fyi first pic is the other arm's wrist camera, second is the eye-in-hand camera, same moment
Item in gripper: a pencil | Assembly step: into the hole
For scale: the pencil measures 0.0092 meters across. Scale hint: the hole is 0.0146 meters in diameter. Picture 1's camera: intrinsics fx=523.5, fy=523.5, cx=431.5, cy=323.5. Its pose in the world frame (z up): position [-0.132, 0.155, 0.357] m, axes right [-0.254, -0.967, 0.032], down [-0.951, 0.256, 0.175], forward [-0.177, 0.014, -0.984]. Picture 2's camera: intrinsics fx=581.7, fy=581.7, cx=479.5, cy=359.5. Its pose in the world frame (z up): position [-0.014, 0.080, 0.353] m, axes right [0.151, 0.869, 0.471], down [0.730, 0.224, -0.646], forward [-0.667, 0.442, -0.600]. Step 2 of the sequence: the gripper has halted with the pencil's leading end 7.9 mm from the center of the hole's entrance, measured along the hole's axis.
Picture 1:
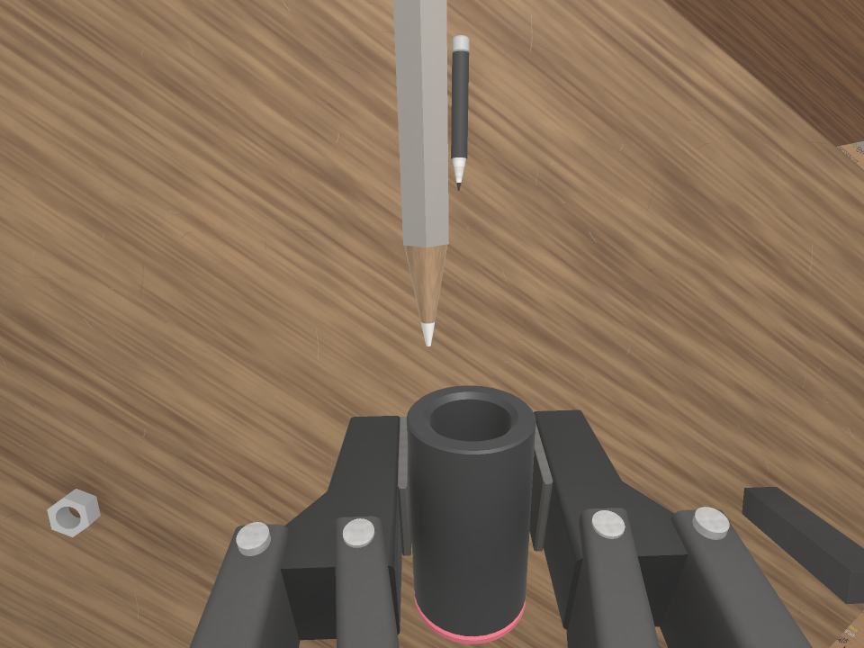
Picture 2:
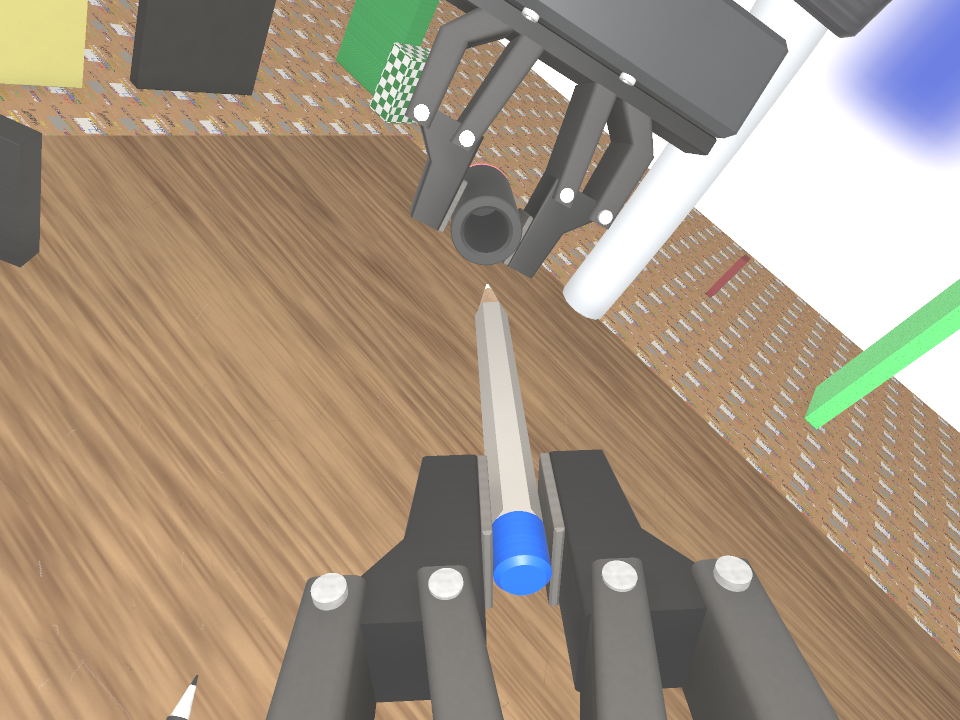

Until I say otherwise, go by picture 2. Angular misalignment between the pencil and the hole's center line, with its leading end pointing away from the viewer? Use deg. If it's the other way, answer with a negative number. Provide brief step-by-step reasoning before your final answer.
Leading end at [487, 285]
50 mm back along its center line: [497, 371]
If it were straight, that would be at [497, 371]
The difference has a component of 0.0 px away from the viewer
At about 3.47 px/mm, that's 0.0 / 3.47 = 0.0 mm
Its back end leans asin(0.0 / 50) = 0° that way
=> 0
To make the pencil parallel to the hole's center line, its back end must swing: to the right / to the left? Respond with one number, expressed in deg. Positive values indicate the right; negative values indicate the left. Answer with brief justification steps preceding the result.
Leading end at [487, 285]
50 mm back along its center line: [497, 371]
If it were straight, that would be at [497, 371]
The difference has a component of 0.0 px to the right
At about 4.14 px/mm, that's 0.0 / 4.14 = 0.0 mm
Its back end leans asin(0.0 / 50) = 0° that way
=> 0
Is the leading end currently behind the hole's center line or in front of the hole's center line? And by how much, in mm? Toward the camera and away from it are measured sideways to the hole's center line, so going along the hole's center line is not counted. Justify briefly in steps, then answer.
Picture 2: leading end at [487, 285], hole at [486, 232]
Picture 1: leading end at [428, 345], hole at [470, 414]
Let g be the gap along the axis, d the offset away from picture 2's camera, and s the offset to the right in picture 2
s ≈ -2.0 mm
In picture 2 it looks 16.2 mm out along the axis: 0.33 g + 0.94 d + 0.01 s = 16.2
In picture 1 it looks 13.0 mm out along the axis: 0.86 g + 0.38 d - 0.34 s = 13.0
Solving: g = 7.9 mm, d = 14.5 mm
=> 14.5 mm behind
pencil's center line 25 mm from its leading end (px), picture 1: [425, 214]
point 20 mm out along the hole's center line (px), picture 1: [471, 306]
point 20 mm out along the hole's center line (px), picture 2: [490, 255]
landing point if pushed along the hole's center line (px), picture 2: [486, 275]
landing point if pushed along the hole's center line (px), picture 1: [429, 382]
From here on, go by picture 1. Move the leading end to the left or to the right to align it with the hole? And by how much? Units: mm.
7.6 mm right
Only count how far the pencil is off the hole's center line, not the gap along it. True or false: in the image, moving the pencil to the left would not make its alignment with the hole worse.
False
